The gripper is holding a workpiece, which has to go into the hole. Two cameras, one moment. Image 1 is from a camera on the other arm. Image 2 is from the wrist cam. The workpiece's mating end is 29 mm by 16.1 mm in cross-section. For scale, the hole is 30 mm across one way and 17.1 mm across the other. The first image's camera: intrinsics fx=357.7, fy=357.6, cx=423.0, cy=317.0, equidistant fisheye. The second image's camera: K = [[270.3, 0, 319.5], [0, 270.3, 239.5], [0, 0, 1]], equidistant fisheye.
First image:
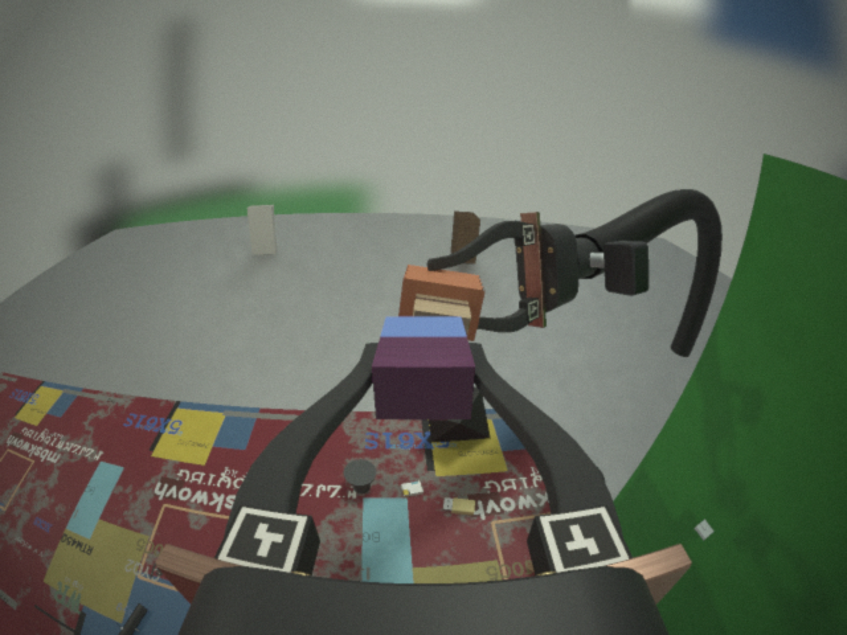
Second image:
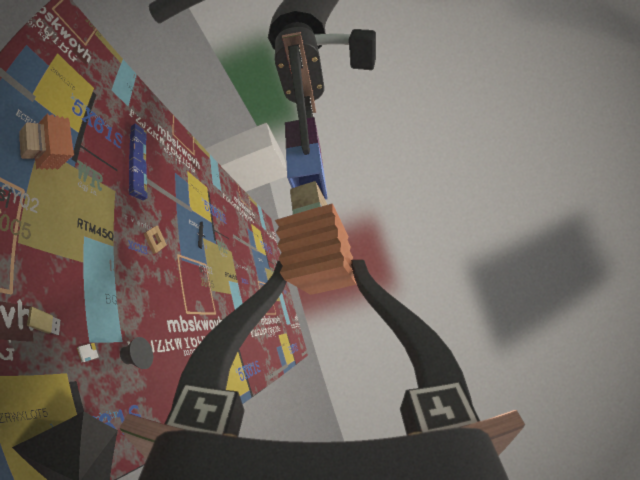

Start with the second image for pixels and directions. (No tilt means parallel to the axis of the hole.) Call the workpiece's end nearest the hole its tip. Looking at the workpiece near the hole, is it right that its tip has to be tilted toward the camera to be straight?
Yes
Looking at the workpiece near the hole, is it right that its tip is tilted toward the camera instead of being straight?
No
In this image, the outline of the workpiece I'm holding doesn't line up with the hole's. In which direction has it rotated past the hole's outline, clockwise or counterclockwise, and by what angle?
Counterclockwise, 8°.
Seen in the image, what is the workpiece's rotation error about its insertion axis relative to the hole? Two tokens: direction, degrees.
anticlockwise 8
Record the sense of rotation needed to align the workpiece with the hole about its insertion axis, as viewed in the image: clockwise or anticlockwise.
clockwise
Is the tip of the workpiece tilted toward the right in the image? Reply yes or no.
no
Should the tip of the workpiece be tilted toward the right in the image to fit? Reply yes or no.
yes
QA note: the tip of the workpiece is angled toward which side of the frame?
Left
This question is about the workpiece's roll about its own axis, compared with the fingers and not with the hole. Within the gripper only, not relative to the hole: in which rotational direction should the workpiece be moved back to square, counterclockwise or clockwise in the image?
Clockwise
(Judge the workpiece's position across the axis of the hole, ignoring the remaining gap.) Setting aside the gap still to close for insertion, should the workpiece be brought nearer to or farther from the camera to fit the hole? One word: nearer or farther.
farther
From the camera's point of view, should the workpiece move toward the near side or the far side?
Toward the far side.
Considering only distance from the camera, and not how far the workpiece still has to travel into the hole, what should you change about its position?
Move it farther from the camera
